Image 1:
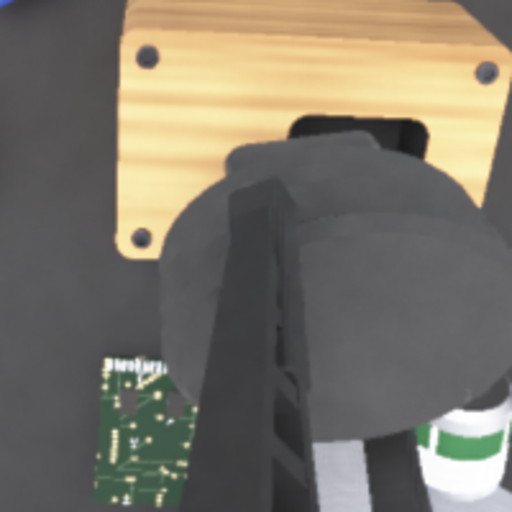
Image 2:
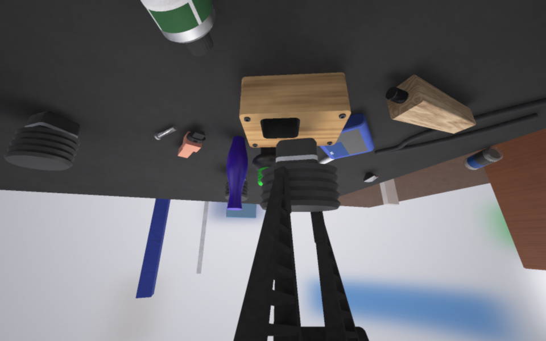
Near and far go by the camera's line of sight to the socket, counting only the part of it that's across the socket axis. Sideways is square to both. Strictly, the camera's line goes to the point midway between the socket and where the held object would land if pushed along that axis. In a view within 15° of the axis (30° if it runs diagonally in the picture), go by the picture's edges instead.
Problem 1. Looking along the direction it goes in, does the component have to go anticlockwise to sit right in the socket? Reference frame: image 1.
No

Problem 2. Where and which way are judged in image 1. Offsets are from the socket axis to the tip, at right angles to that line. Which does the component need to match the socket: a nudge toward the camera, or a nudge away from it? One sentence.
It needs a nudge away from the camera.

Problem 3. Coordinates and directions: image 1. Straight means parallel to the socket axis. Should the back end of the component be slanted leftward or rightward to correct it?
It should be slanted leftward.

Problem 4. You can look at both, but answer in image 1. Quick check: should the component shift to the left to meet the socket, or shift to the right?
It should shift to the right.

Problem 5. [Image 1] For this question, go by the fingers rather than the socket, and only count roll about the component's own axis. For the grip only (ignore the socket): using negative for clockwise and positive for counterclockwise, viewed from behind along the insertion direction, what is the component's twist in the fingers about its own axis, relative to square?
-24°

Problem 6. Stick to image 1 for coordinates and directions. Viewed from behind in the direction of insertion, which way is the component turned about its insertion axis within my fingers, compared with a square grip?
Clockwise

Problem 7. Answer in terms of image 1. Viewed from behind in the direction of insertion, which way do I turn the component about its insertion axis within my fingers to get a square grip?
Anticlockwise
